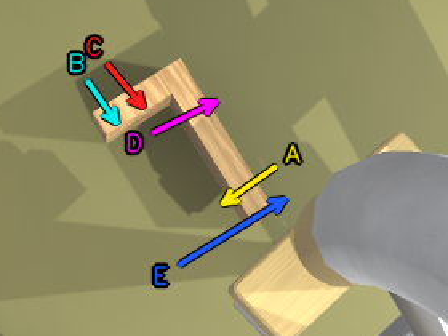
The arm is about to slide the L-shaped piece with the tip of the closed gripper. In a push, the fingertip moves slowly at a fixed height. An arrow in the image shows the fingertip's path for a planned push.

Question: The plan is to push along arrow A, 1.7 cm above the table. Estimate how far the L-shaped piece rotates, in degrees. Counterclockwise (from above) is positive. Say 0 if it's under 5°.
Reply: -25
